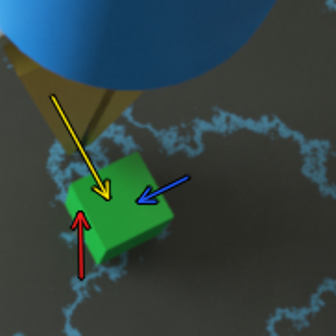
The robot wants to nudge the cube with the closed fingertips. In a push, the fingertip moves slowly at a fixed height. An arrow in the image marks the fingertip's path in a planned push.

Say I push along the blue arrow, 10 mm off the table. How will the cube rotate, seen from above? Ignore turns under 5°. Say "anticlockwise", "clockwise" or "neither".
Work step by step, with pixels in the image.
The push goes from (187, 177) to (139, 201).
In the image, it goes mostly left.
The center of mass is at (116, 210).
The push's line passes through the center of mass.
Pushing left, through the center of mass, slides it with almost no turn.
Answer: neither
